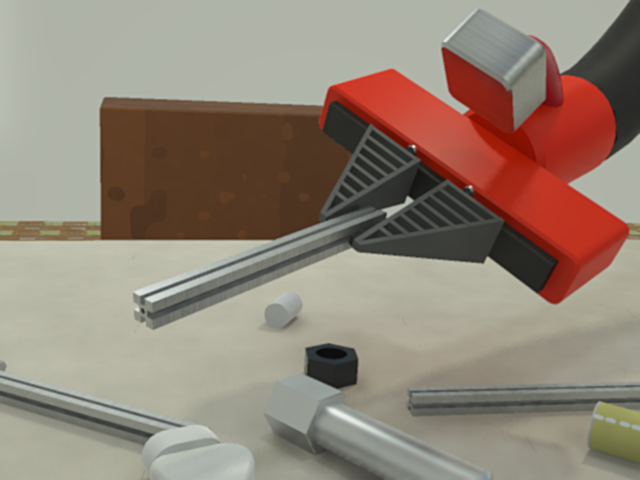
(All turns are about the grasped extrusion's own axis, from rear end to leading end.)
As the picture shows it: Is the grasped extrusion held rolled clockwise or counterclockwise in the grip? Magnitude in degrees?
19° counterclockwise
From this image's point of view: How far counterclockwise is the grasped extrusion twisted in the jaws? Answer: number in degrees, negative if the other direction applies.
19
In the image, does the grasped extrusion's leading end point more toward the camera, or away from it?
Toward
